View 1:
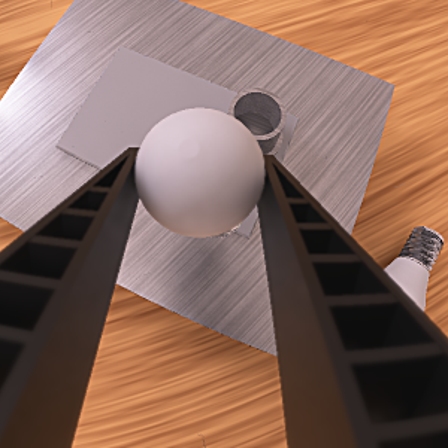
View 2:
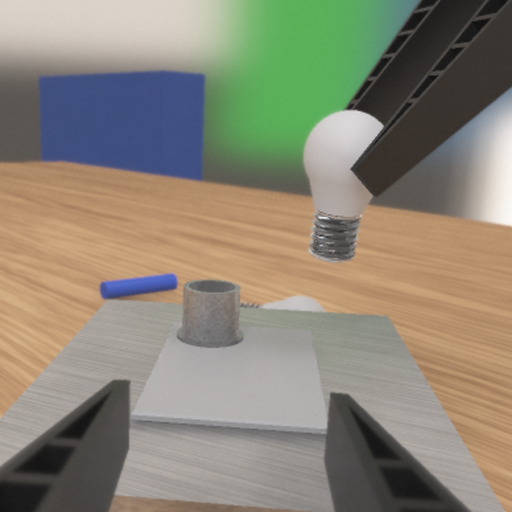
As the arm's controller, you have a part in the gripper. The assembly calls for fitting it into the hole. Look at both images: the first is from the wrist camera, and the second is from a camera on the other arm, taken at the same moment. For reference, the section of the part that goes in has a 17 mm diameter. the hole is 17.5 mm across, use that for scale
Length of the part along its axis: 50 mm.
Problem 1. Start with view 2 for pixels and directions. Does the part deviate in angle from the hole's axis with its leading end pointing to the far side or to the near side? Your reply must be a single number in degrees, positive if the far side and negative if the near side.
+9
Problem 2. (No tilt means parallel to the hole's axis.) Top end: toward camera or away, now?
toward
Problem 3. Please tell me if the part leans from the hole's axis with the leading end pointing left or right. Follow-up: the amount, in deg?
4° left
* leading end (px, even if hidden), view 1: (217, 211)
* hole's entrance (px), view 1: (257, 113)
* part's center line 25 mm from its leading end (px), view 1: (206, 186)
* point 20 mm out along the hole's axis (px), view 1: (265, 85)
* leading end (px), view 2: (330, 254)
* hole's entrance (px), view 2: (211, 286)
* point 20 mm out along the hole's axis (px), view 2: (213, 232)
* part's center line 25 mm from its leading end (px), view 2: (342, 186)
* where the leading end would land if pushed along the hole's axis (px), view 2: (327, 291)
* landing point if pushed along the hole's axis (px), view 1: (215, 221)
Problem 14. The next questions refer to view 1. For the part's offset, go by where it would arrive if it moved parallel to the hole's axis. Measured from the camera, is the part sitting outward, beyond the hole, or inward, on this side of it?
Inward
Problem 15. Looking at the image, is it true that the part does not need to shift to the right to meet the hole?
No
